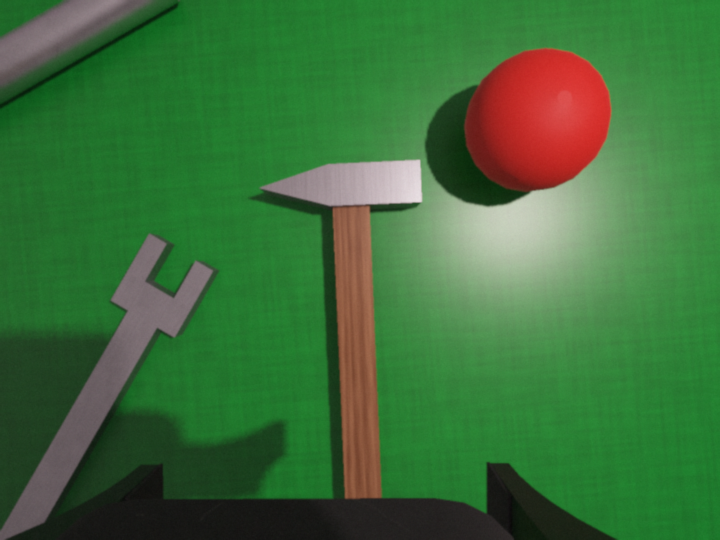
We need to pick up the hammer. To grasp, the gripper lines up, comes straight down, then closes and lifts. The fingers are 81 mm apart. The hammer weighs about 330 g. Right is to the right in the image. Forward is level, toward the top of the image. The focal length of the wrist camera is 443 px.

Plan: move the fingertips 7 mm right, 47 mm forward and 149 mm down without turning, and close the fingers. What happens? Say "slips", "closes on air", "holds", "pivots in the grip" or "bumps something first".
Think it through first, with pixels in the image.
Open fingertips: (289, 285) and (427, 284)
Their height above the table: 9 mm
Way in: clear.
The fingers overlap it by 8 mm from their tips.
Width at the pads: 21 mm
Once gripped, the pads press on it head-on.
Weight: about 330 g
Center of mass: (356, 208), 44 mm horizontally from the middle of where it's gripped
The pads can hold that.
Answer: holds
